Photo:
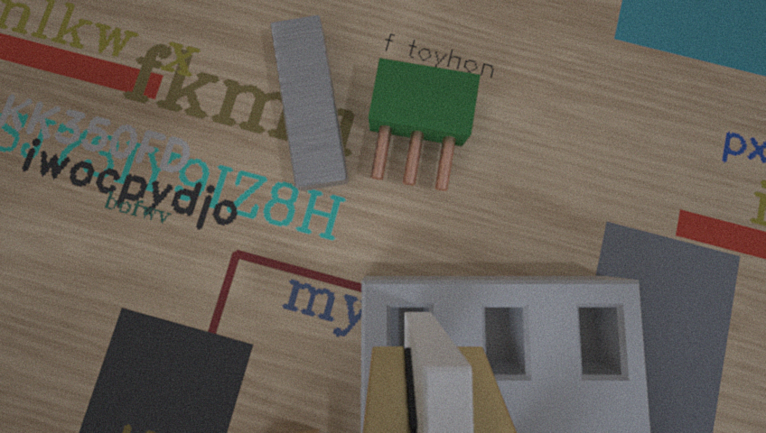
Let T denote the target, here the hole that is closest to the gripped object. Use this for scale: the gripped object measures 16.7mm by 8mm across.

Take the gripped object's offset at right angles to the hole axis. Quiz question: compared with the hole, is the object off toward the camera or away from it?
Toward it
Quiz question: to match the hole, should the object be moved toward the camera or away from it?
Away from it
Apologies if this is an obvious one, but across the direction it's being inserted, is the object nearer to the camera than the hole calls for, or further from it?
nearer
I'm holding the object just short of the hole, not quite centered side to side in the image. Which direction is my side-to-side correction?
Leftward.
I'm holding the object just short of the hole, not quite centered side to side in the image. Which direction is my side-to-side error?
Rightward.
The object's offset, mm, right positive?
2.4 mm
